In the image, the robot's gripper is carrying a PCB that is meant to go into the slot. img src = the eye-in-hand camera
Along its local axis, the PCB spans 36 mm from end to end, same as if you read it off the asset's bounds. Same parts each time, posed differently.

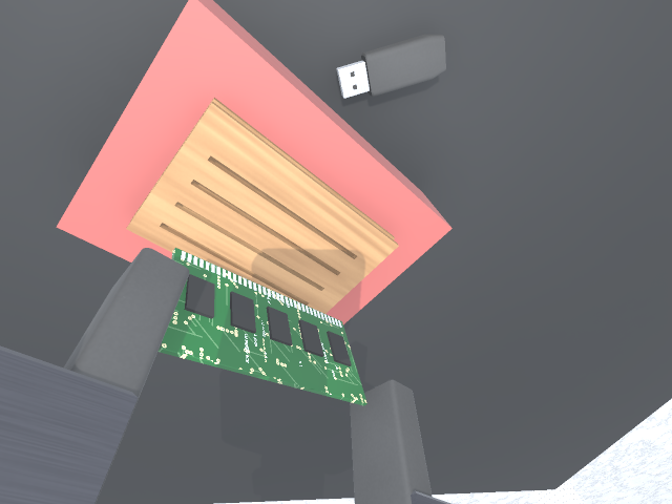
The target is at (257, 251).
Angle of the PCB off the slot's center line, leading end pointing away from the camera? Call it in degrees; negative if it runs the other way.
-6

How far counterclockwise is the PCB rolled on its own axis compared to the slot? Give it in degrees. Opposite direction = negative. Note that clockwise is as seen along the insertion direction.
-1

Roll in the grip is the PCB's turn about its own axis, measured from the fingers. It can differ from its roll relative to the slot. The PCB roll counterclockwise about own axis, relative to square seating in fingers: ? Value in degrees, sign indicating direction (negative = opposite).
0
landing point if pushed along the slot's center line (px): (269, 248)
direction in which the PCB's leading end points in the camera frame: [-0.22, -0.65, 0.73]

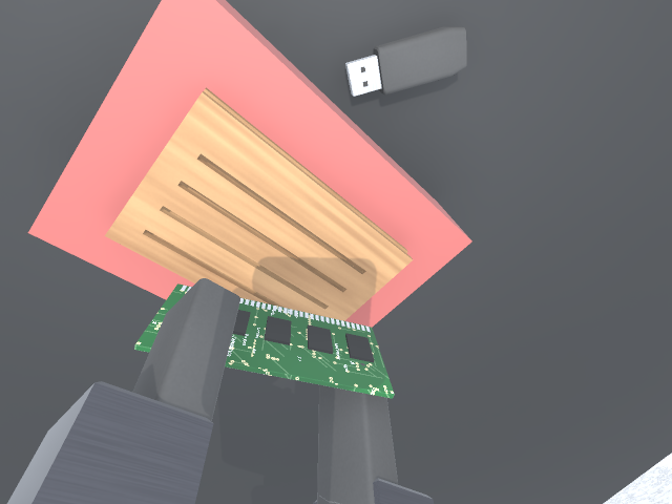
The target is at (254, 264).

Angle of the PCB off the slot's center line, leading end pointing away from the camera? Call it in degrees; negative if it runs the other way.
11

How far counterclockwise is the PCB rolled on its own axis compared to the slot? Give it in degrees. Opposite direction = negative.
24

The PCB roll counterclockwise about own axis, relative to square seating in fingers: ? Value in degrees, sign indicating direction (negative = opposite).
24
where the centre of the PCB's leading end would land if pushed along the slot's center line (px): (278, 289)
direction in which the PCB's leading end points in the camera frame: [-0.08, -0.36, 0.93]

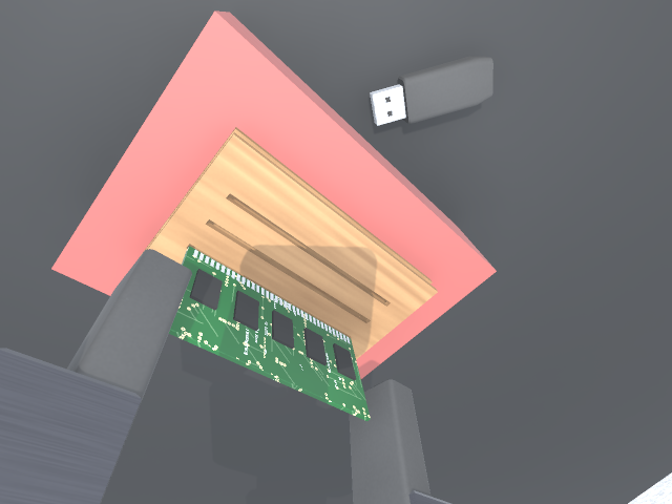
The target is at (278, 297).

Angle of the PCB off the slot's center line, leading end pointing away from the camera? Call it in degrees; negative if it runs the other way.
0

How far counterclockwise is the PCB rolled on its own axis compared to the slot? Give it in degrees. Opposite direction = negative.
0

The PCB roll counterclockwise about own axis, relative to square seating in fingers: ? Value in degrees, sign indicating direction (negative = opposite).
0
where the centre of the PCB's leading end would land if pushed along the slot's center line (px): (278, 297)
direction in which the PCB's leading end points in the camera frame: [-0.13, -0.54, 0.83]

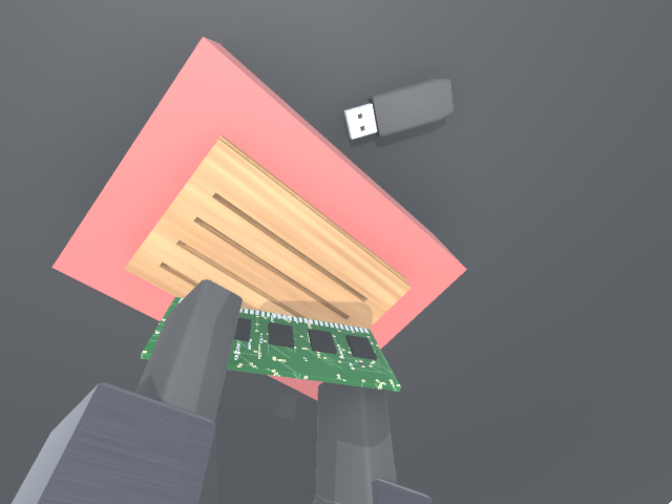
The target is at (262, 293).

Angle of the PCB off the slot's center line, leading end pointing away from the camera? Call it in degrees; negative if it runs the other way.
10

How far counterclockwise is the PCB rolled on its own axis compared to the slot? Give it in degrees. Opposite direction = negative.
25

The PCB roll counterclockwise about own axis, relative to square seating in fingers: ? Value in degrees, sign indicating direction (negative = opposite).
24
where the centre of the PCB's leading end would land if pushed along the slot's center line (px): (277, 297)
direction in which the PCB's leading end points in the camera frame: [-0.16, -0.29, 0.94]

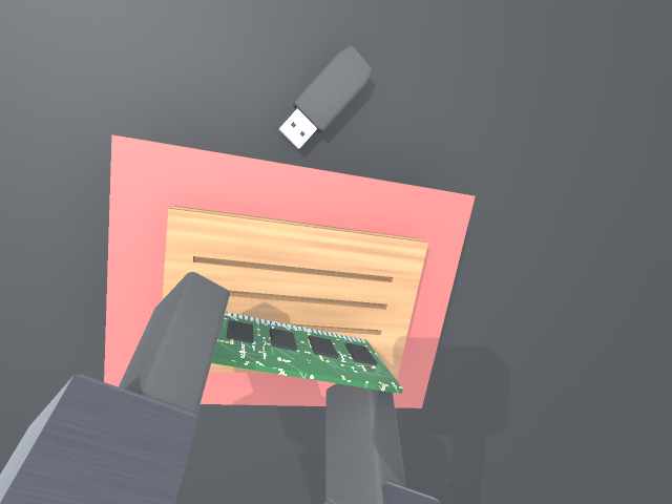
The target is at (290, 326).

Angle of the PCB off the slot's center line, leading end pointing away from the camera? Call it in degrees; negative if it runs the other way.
3

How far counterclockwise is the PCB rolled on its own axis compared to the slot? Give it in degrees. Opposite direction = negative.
-8

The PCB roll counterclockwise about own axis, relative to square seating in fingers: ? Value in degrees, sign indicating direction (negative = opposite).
20
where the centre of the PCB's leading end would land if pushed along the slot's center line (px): (276, 323)
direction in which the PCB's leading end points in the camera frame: [-0.21, -0.19, 0.96]
